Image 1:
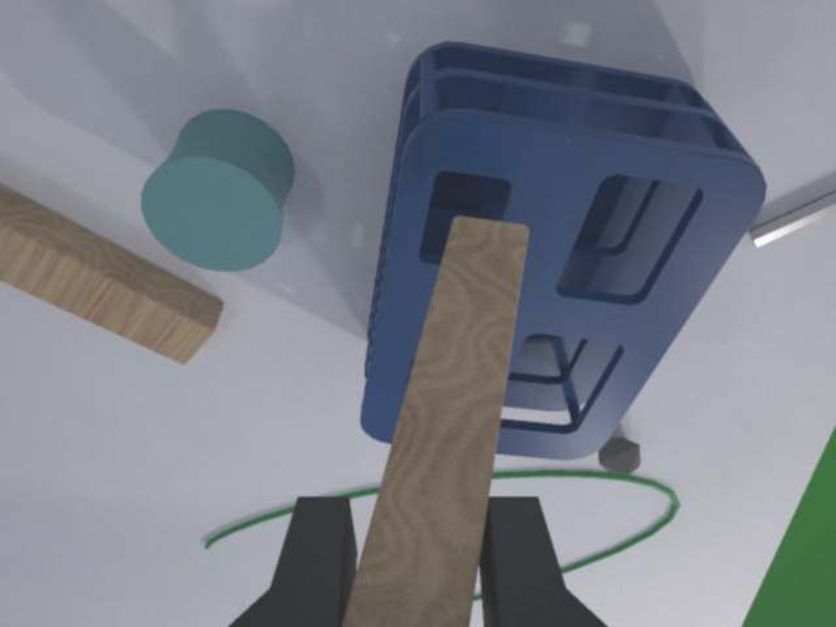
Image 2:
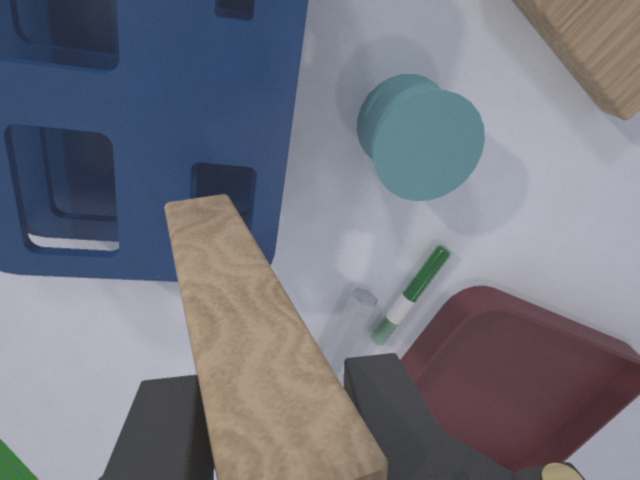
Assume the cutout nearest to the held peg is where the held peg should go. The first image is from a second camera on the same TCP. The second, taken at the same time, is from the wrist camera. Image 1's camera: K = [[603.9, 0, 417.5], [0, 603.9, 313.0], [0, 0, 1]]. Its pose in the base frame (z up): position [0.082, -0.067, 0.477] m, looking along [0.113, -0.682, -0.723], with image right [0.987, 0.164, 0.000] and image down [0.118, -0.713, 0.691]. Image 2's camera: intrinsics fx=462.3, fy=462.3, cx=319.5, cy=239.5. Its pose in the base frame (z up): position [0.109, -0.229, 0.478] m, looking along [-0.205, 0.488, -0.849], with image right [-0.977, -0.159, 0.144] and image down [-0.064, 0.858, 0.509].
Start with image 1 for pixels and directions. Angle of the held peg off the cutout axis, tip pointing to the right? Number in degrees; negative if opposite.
13
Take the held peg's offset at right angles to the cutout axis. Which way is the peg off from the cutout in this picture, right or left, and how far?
Right, 5.1 mm
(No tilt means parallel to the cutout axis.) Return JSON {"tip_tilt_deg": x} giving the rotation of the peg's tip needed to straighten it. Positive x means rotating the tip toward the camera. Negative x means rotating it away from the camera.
{"tip_tilt_deg": -4}
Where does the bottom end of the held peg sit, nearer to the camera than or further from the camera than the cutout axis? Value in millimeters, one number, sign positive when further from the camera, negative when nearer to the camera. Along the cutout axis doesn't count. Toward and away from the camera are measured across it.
-0.8
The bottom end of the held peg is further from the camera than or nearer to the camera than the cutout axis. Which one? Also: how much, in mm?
0.8 mm nearer
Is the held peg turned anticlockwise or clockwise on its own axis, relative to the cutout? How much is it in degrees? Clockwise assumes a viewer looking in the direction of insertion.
9° anticlockwise
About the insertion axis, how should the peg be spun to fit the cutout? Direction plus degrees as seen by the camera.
CW 9°
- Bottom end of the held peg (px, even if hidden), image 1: (487, 260)
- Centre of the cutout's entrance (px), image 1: (463, 223)
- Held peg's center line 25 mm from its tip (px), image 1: (471, 338)
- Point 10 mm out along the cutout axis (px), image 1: (465, 246)
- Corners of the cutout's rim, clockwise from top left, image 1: (436, 169), (514, 180), (486, 270), (417, 262)
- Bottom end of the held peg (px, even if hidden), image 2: (203, 242)
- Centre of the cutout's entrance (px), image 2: (222, 208)
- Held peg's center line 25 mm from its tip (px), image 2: (217, 282)
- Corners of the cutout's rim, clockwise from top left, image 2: (190, 161), (258, 167), (249, 250), (188, 246)
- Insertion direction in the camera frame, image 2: [-0.14, -0.51, 0.85]
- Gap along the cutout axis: 18.0 mm
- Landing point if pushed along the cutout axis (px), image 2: (207, 214)
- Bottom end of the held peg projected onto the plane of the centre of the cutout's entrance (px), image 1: (481, 218)
